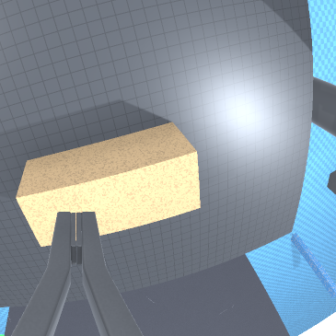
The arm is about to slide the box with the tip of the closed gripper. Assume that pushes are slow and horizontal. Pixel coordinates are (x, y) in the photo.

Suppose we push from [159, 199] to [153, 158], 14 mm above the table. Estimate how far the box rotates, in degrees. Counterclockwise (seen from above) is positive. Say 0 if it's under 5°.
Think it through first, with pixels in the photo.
In the photo, it goes mostly up.
The center of mass is at [109, 185]. Projected to the push's height, it's at [107, 174].
The push's line passes right of the center of mass.
Pushing up, right of the center of mass, turns it counterclockwise.
Answer: 26
